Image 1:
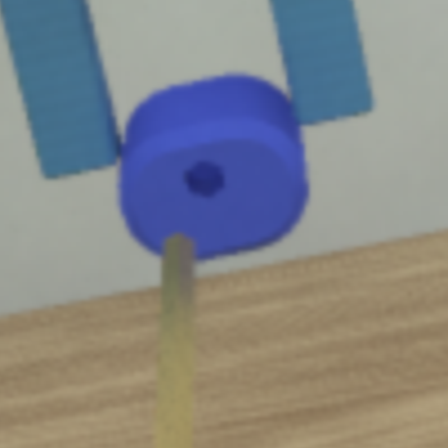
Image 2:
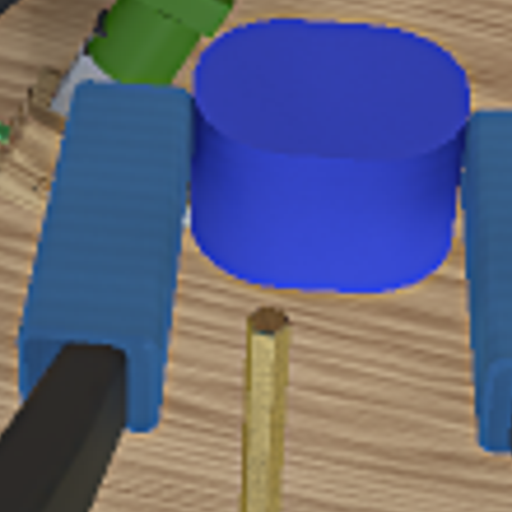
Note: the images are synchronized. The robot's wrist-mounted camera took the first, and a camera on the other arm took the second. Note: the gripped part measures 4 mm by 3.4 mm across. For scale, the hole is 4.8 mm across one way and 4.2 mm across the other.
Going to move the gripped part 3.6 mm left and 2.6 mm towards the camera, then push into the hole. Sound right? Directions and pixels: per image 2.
No. That move goes the wrong way. Turn the gripped part 17° counterclockwise, as seen from its back end. Shift the gripped part 3.6 mm right and 2.6 mm towards the camera. Then slide it straight in.
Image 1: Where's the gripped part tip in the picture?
[178, 247]
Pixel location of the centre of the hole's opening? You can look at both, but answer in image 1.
[205, 179]
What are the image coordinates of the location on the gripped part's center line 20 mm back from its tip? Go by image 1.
[176, 334]
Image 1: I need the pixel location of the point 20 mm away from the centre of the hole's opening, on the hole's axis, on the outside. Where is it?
[204, 255]
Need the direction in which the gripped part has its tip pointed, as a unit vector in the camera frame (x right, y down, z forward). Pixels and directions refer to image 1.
[-0.07, -0.42, 0.91]
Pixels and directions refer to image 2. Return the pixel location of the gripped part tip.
[269, 319]
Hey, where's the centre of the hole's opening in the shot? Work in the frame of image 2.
[315, 253]
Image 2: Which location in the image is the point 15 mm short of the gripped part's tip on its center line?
[263, 431]
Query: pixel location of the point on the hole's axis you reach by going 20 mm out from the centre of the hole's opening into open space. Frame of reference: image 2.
[304, 412]
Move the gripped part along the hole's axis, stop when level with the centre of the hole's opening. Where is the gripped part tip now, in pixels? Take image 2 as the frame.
[273, 229]
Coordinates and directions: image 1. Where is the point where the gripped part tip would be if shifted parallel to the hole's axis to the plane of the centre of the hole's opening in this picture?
[180, 206]
